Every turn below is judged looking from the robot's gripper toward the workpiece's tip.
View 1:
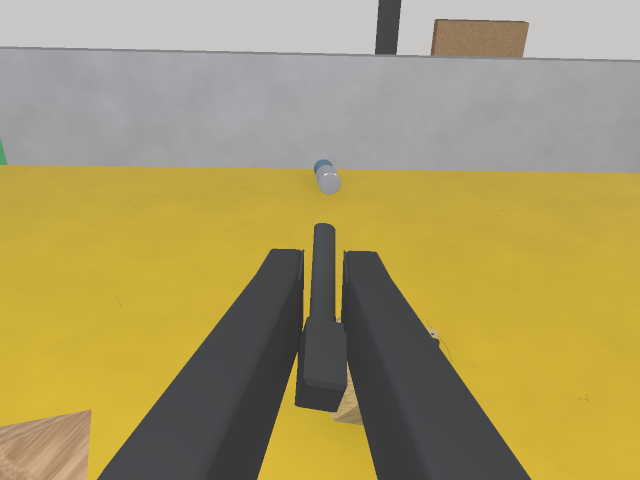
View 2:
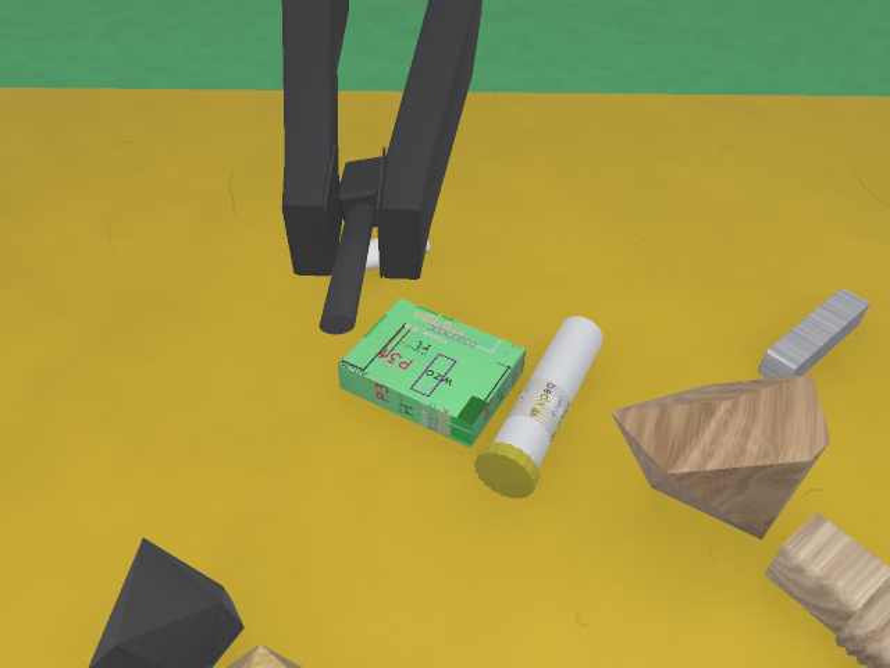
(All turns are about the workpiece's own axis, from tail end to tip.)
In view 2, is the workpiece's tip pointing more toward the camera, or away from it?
toward

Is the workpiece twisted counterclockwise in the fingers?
no

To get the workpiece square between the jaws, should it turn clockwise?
no
